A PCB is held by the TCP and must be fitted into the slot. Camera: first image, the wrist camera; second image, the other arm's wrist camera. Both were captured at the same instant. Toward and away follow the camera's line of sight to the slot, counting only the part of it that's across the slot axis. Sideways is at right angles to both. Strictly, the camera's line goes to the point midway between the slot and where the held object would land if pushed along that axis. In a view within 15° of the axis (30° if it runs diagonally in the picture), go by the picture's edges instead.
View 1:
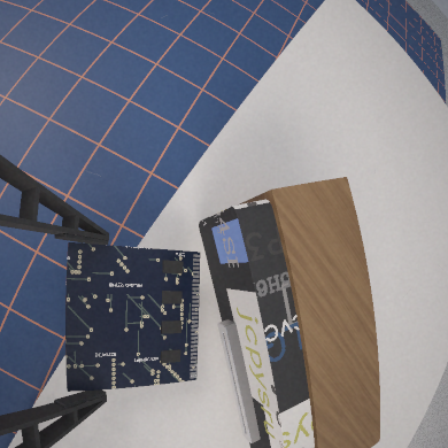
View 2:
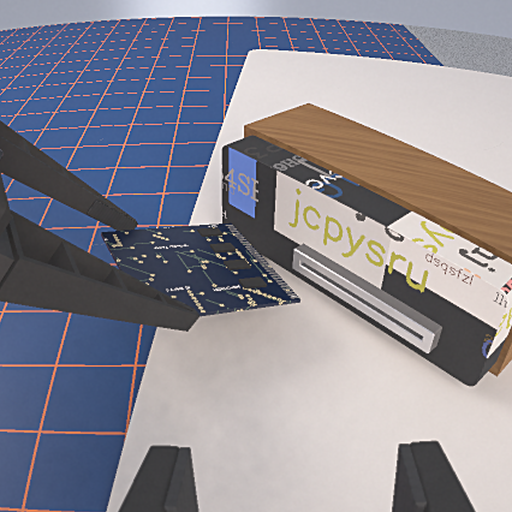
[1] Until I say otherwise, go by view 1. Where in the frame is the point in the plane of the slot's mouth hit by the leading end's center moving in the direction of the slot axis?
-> (218, 310)
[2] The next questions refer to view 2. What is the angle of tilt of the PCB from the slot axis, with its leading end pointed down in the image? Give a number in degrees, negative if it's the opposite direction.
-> 21
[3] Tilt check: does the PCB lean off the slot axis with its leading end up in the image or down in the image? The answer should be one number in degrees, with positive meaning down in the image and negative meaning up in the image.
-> 21
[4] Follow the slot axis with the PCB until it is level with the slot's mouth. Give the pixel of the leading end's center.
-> (280, 249)
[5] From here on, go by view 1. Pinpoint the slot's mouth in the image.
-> (235, 387)
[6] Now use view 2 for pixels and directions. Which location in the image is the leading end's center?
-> (263, 259)
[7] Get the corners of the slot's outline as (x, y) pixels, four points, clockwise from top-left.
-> (301, 261), (421, 336), (419, 339), (301, 265)
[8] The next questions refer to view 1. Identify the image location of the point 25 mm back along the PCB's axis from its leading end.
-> (150, 318)
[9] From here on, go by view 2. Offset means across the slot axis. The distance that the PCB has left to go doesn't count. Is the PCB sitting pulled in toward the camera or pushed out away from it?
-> Pushed out away from the camera, 26.5 mm.
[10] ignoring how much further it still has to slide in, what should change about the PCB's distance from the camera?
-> make it closer
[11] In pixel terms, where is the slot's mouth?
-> (357, 298)
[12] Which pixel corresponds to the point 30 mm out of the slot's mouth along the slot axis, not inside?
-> (308, 333)
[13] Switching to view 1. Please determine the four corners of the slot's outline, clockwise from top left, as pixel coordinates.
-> (222, 333), (223, 334), (246, 433), (244, 432)
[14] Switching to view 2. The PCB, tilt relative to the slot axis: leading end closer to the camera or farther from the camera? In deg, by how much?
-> 0°
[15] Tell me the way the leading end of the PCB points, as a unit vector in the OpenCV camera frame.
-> [0.84, -0.12, 0.52]
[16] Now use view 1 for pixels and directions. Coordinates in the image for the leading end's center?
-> (198, 317)
